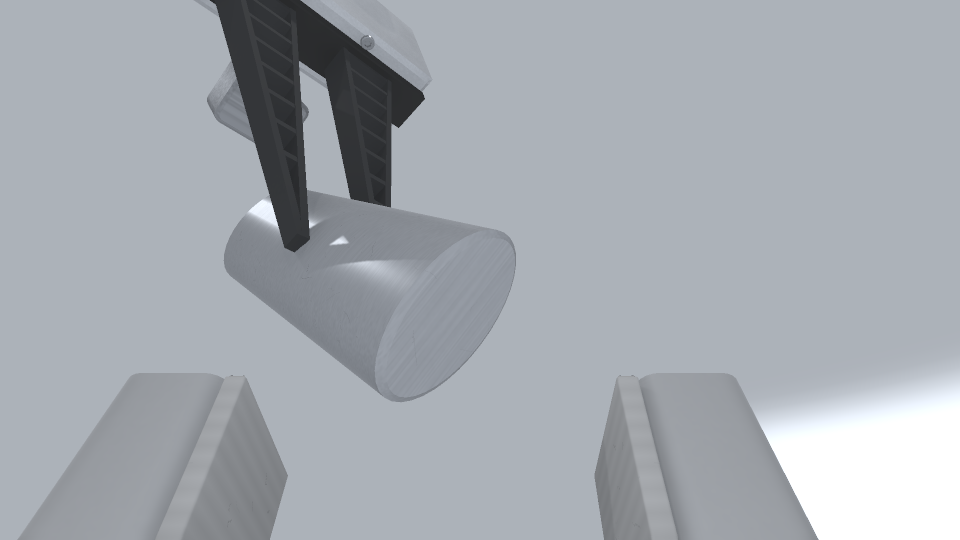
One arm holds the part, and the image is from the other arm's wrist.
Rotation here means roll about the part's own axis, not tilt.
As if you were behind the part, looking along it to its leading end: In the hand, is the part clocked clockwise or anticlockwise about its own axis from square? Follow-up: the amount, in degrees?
17.3° anticlockwise
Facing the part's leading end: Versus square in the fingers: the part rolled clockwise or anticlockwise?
Clockwise
